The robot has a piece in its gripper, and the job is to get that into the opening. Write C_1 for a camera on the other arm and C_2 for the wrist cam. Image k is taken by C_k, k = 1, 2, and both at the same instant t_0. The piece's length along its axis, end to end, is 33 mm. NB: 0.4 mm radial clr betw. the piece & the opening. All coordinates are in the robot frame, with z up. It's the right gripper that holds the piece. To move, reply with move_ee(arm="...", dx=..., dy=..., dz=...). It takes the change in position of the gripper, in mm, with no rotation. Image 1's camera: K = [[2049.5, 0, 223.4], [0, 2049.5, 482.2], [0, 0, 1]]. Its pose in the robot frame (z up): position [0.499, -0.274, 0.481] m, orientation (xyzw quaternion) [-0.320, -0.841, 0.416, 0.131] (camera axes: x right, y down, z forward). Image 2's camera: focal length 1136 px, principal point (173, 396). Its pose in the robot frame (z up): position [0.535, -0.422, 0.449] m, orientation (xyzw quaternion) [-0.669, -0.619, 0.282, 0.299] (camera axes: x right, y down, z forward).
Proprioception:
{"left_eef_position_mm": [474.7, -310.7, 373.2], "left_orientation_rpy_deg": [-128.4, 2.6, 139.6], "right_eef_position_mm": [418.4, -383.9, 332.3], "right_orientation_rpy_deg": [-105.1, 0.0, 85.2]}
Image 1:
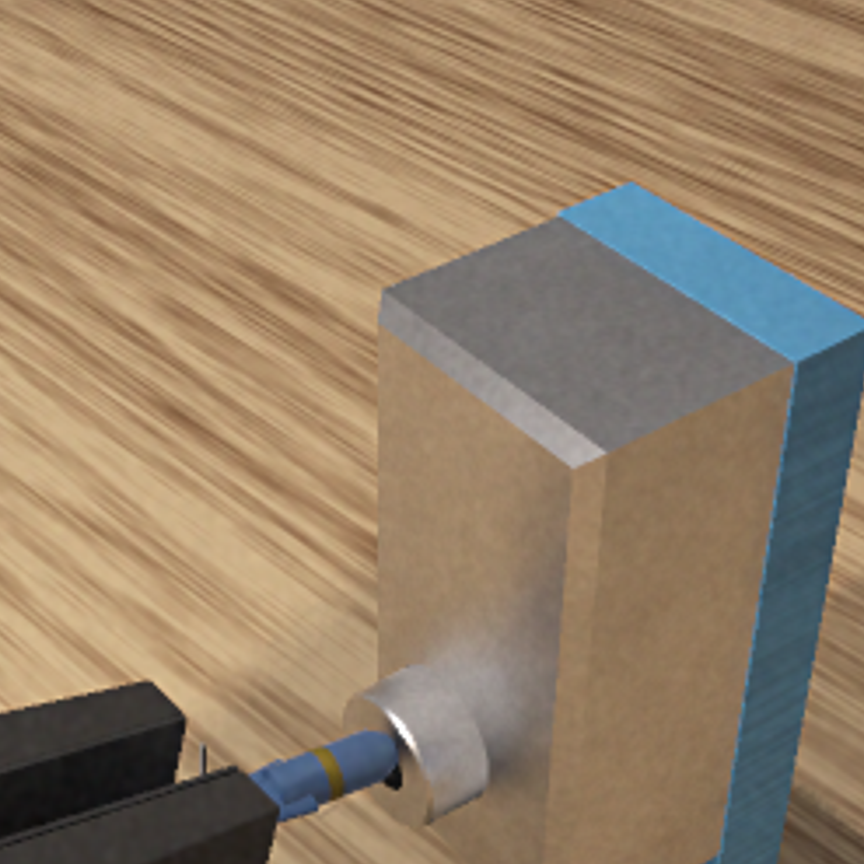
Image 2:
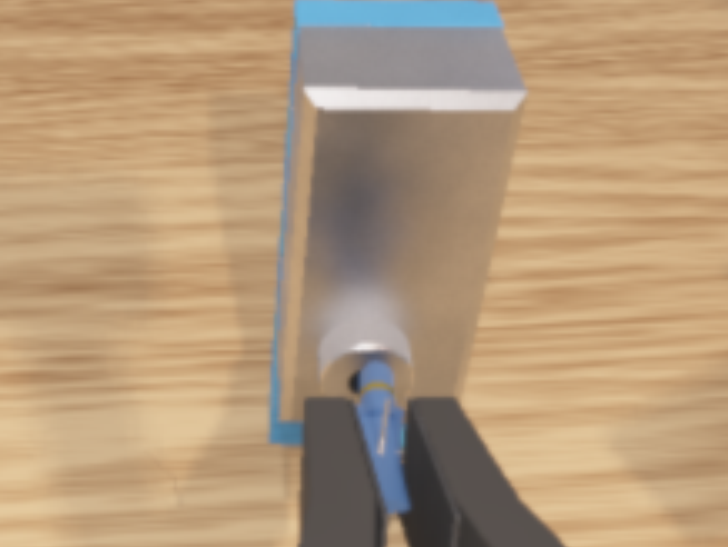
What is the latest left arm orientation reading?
[-128.4, 2.6, 139.6]
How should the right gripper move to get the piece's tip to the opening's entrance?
move_ee(arm="right", dx=-0.5, dy=-1.1, dz=-3.1)
